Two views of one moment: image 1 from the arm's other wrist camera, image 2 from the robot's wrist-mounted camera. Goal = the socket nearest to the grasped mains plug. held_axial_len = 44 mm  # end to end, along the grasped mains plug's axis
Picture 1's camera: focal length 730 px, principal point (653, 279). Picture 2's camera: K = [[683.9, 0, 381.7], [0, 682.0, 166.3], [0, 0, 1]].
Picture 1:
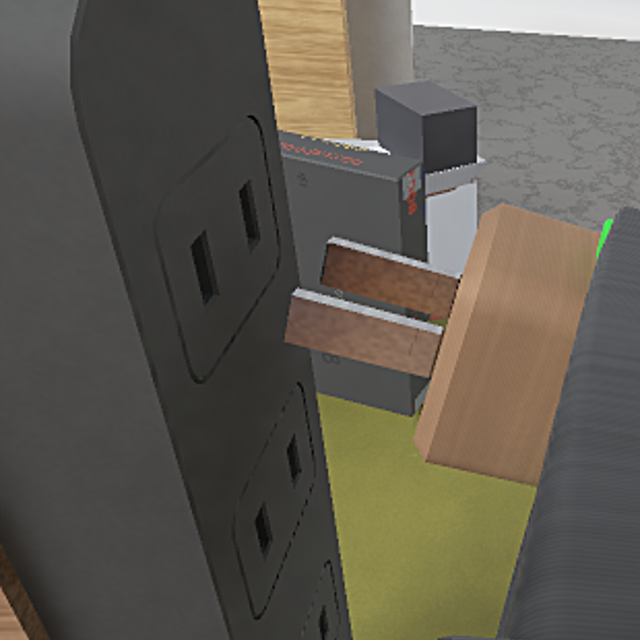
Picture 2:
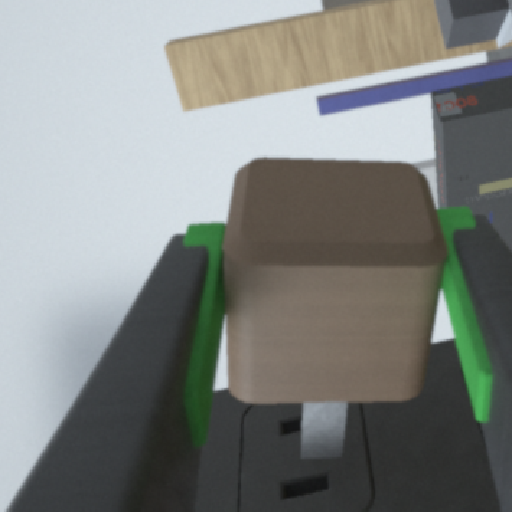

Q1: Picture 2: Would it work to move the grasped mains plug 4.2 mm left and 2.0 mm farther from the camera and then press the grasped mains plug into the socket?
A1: Not yet. Swing the grasped mains plug's back end 13° left and 5° farther from the camera, pivoting on its leading end. Roll it 3° counterclockwise, as seen from its back end. Then make that move, and guide it straight in.
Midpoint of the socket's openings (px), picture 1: (229, 242)
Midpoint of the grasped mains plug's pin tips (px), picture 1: (306, 285)
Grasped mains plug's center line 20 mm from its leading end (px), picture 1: (476, 330)
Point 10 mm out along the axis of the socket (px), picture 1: (322, 248)
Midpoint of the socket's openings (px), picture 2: (303, 453)
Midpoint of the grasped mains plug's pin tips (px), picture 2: (320, 421)
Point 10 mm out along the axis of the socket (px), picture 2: (290, 414)
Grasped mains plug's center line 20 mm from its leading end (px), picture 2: (326, 332)
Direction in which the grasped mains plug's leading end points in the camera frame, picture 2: [-0.09, 0.85, 0.51]
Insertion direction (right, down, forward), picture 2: [0.15, 0.85, 0.50]
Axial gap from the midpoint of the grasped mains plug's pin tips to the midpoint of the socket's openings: 8.1 mm
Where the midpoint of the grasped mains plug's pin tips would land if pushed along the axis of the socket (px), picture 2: (329, 452)
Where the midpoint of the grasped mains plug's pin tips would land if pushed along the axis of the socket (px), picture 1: (232, 281)

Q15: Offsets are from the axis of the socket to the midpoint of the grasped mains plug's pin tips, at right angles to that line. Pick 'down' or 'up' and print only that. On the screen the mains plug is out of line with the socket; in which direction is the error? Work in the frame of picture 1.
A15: down
